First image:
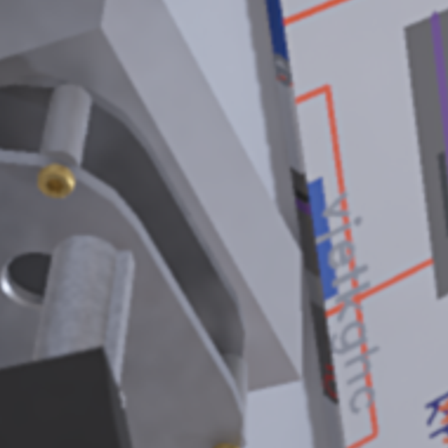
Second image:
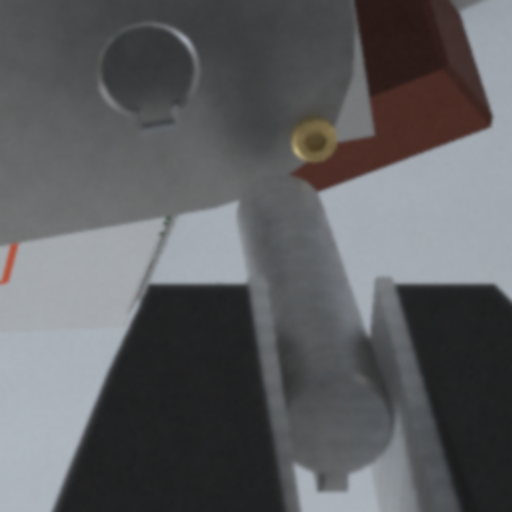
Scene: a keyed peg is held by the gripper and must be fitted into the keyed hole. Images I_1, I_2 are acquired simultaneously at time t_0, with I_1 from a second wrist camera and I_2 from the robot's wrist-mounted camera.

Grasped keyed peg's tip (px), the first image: (87, 258)
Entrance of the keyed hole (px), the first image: (40, 281)
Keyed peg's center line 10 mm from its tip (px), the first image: (76, 329)
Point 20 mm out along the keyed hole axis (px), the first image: (14, 418)
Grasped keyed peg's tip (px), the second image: (279, 213)
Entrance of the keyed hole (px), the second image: (147, 72)
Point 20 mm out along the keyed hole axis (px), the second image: (152, 151)
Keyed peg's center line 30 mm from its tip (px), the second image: (326, 389)
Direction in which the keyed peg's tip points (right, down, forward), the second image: [0.00, -0.25, 0.97]
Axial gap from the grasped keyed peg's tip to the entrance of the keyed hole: 9 mm
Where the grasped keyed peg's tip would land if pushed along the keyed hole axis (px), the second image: (269, 174)
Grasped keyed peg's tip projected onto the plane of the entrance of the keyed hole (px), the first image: (96, 200)

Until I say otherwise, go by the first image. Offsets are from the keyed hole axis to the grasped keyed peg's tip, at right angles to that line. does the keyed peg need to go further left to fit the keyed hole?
yes

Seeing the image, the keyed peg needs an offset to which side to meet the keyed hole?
The left

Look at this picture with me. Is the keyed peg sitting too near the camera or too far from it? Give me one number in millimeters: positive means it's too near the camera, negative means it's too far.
+15 mm

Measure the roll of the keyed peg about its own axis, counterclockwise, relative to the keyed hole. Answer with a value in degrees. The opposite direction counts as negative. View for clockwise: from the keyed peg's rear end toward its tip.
-11

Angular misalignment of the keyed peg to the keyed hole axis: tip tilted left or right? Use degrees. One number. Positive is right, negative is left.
+1

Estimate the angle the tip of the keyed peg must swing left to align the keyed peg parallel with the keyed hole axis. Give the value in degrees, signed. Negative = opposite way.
+1
